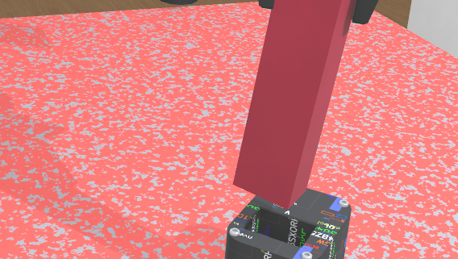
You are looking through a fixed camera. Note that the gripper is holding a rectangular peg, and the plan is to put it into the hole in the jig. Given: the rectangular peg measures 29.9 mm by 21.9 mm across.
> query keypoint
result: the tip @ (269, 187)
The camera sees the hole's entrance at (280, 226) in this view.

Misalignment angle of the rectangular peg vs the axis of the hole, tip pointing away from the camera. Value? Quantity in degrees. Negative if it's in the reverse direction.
2
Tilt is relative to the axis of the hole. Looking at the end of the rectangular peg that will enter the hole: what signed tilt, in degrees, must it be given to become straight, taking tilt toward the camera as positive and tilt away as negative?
2°
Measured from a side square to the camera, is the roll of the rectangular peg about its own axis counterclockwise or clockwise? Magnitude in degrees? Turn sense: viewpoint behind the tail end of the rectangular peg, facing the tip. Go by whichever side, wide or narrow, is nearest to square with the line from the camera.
Clockwise, 18 deg
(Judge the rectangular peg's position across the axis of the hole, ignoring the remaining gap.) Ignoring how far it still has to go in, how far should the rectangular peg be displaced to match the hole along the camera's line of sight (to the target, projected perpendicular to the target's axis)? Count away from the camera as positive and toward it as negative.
-3 mm
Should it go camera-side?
Yes.
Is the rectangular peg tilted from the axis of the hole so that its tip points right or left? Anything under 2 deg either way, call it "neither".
Left
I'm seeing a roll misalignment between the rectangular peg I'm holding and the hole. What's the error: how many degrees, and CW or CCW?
3° CW
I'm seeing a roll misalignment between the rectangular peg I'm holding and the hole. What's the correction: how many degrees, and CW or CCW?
3° CCW
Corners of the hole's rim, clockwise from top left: (260, 207), (316, 225), (301, 246), (242, 227)
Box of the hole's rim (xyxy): [242, 207, 316, 246]
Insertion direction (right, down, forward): [-0.06, 0.92, 0.39]
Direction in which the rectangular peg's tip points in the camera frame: [-0.16, 0.89, 0.43]
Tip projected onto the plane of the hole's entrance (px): (265, 220)
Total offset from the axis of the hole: 8 mm
